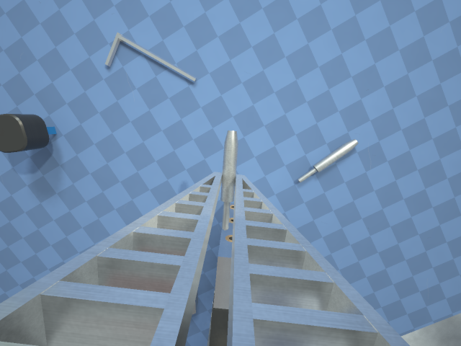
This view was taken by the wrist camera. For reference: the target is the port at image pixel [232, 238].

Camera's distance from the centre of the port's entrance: 15.5 cm

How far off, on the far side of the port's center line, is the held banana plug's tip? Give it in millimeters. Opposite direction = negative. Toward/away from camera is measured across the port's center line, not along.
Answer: -9.3
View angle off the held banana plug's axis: 66.1°
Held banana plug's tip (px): (225, 229)
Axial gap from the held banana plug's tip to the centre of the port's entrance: 10.6 mm
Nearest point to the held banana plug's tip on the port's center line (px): (234, 223)

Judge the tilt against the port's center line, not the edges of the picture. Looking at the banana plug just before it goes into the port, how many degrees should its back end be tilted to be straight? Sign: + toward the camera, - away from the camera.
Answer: +2.8°

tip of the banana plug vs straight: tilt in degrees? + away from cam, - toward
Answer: -2.8°
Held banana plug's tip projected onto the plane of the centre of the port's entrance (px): (223, 245)

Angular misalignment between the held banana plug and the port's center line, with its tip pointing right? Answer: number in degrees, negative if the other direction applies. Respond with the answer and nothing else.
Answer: 1.2
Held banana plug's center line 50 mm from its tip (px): (231, 144)
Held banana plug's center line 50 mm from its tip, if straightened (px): (232, 145)

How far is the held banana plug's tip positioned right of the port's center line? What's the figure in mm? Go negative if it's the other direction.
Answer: -5.2
